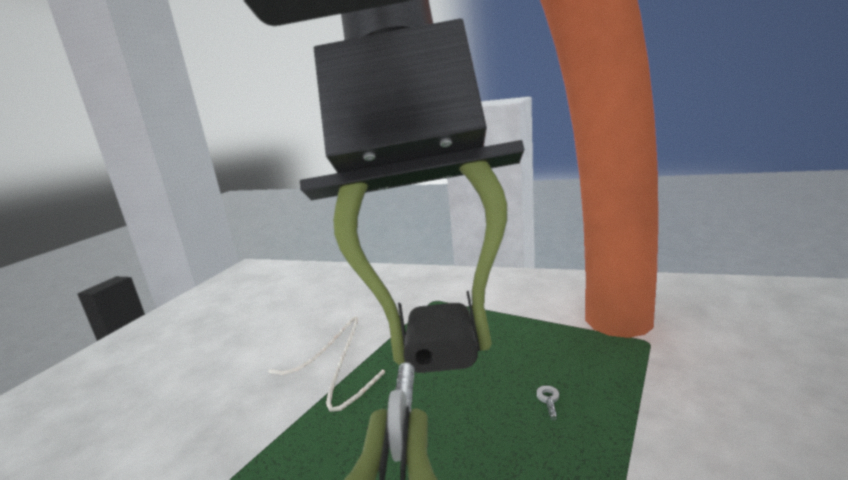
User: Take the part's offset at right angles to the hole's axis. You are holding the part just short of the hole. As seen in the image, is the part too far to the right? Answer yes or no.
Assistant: No
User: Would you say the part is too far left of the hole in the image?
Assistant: Yes
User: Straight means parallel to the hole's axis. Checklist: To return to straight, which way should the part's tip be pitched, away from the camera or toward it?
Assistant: The tip should be pitched 3° away from the camera.
